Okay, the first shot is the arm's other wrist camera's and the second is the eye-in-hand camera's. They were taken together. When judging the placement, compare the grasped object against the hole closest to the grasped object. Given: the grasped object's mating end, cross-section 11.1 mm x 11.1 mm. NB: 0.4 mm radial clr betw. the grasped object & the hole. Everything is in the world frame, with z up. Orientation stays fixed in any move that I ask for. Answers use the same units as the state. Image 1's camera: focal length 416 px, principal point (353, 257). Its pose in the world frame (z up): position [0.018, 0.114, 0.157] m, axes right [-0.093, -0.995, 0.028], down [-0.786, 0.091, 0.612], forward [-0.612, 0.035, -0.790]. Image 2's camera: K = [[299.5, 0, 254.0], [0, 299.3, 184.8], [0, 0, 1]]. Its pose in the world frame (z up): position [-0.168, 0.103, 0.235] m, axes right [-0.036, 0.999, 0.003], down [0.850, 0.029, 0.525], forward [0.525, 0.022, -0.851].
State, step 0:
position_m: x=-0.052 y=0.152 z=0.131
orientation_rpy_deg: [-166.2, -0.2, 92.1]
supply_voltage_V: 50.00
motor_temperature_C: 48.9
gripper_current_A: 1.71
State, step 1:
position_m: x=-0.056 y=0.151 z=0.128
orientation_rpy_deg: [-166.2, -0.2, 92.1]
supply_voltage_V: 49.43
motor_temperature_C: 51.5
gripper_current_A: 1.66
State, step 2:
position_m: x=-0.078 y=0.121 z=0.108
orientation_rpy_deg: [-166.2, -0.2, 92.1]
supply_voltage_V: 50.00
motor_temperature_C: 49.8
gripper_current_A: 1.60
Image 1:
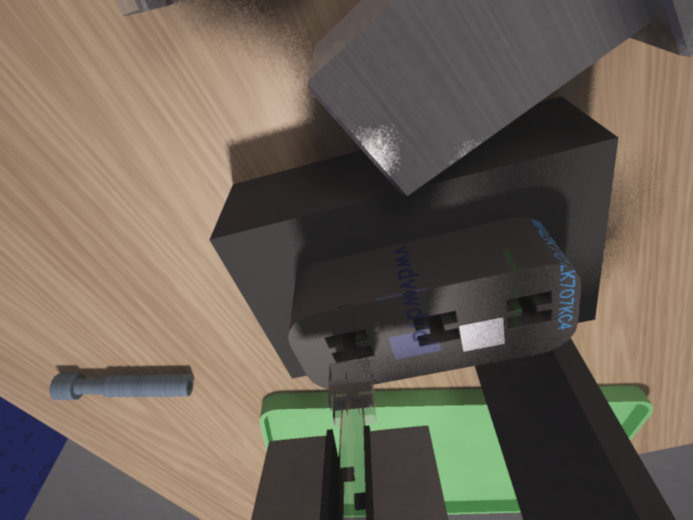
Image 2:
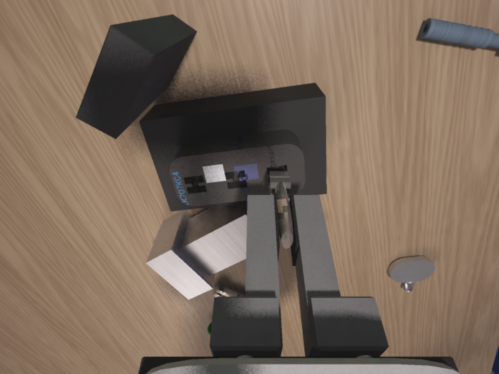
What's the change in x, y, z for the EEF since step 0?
x=-0.026 y=-0.031 z=-0.023
